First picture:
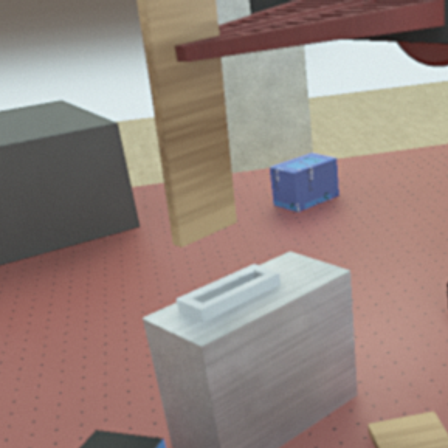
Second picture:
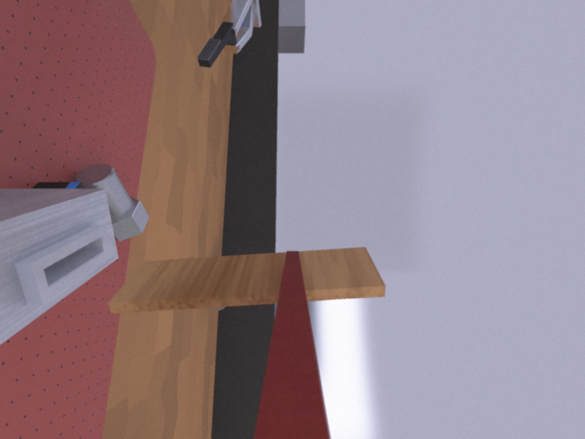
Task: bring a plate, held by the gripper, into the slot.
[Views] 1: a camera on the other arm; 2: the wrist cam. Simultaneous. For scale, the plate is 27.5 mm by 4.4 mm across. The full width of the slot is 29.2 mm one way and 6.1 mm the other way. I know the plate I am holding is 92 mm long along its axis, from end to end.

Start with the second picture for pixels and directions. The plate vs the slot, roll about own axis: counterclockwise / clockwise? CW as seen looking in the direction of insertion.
counterclockwise
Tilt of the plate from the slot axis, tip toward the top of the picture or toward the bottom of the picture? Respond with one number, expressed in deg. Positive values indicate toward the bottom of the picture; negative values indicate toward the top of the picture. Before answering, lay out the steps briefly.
Tip at (129, 284)
50 mm back along its center line: (261, 276)
If it were straight, that would be at (261, 284)
The difference has a component of 8.4 px toward the top of the picture
At about 2.71 px/mm, that's 8.4 / 2.71 = 3.1 mm
Its rear end leans asin(3.1 / 50) = 4° that way, so its tip points toward the bottom of the picture
Answer: 4
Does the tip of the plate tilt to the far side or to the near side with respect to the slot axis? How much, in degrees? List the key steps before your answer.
If it were straight, the plate would be seen about 61° from end-on
It's seen about 59° from end-on
Its rear end leans 61 - 59 = 2° to the near side, so its tip points to the far side
Answer: far side, 2°
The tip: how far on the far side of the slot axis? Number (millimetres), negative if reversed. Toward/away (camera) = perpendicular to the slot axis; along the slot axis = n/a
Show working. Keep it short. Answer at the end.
The second picture: tip at (129, 284), slot at (79, 258)
The first picture: tip at (205, 233), slot at (229, 285)
Let g be the gap along the axis, d the offset away from the second picture's camera, and s the offset downward in the second picture
s ≈ 9.5 mm
In the second picture it looks 16.3 mm out along the axis: 0.81 g + 0.59 d - 0.03 s = 16.3
In the first picture it looks -5.4 mm across the axis (right is positive): -0.99 d - 0.16 s = -5.4
Solving: g = 17.6 mm, d = 3.9 mm
Answer: 3.9
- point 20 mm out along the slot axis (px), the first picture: (221, 233)
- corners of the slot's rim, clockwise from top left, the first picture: (192, 297), (253, 270), (264, 273), (203, 302)
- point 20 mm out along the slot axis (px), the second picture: (132, 258)
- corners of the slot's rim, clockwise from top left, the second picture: (45, 269), (102, 237), (105, 250), (49, 286)
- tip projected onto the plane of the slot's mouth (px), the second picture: (83, 284)
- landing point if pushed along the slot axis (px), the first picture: (213, 278)
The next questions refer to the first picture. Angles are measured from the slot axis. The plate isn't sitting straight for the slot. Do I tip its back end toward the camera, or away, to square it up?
Away
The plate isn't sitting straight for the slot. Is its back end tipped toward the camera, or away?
Toward
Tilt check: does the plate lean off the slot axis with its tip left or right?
left
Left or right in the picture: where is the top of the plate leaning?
Right
